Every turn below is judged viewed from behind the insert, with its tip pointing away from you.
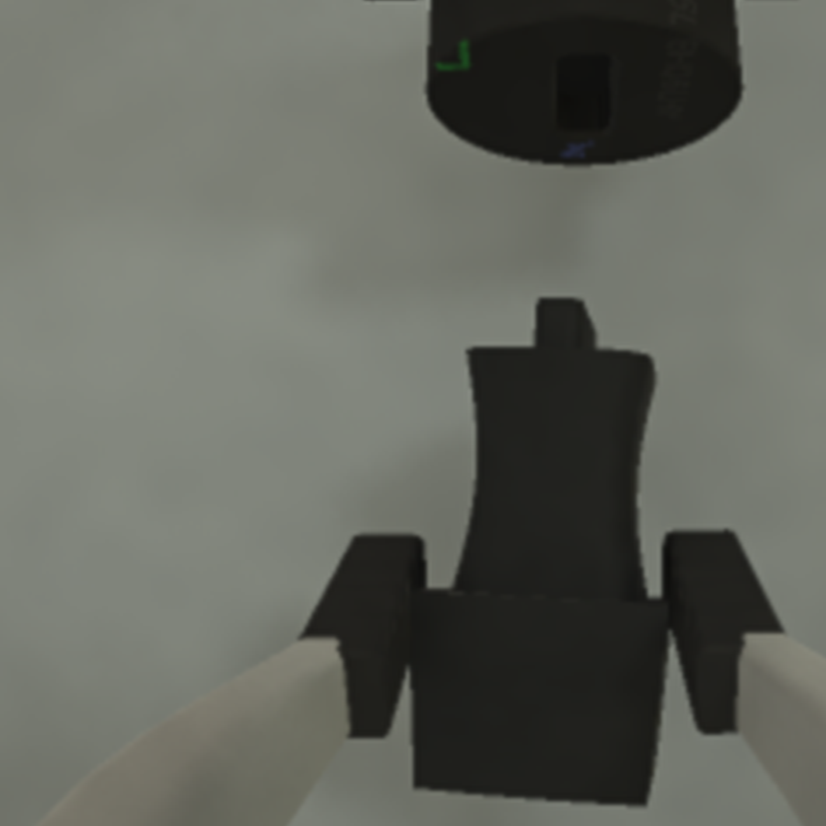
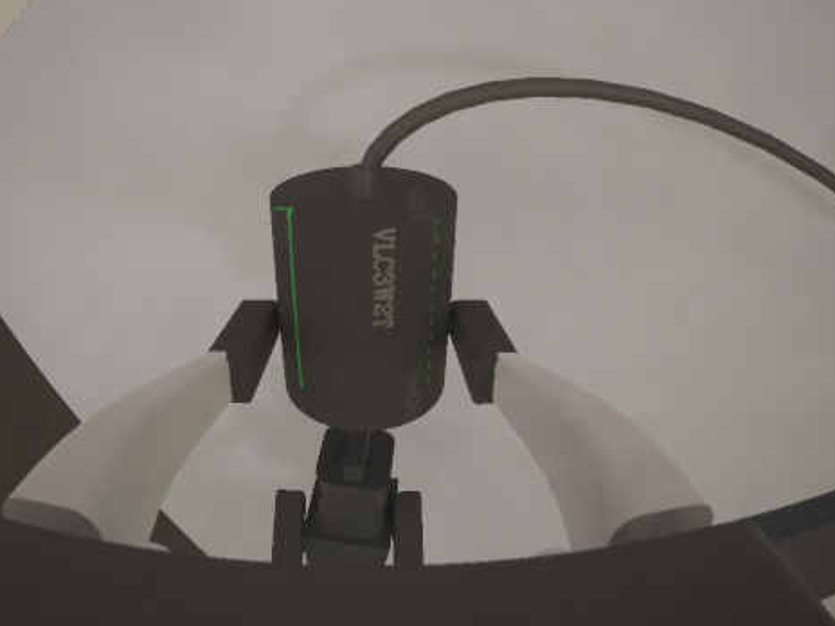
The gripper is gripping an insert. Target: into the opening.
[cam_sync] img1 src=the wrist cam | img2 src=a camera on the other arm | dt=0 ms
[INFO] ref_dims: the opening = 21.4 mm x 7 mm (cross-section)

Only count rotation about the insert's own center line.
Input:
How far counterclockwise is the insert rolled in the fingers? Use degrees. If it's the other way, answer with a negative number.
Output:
7
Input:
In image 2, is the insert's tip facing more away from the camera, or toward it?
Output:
toward
